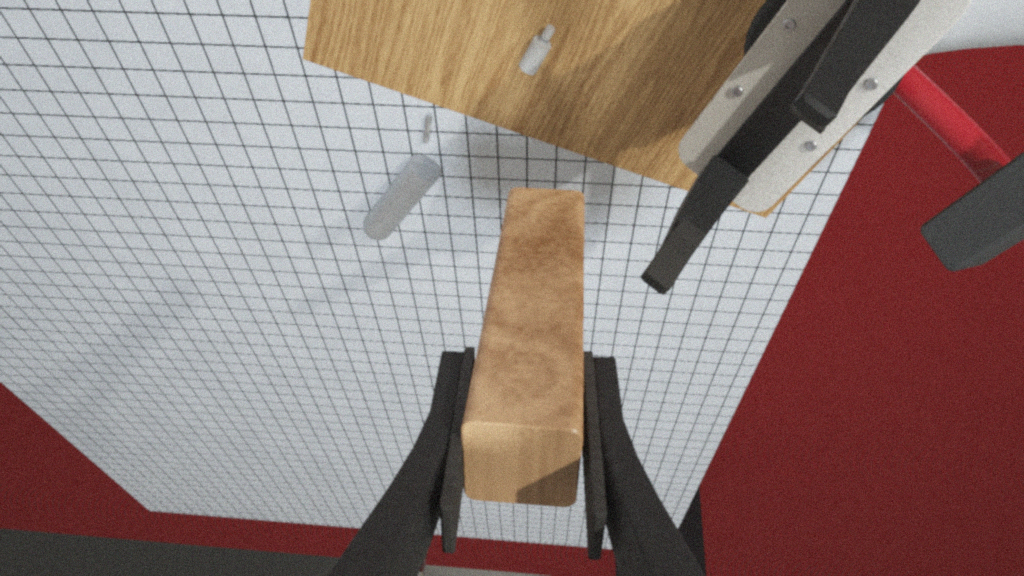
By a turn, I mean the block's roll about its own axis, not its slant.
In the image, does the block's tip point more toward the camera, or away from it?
Away
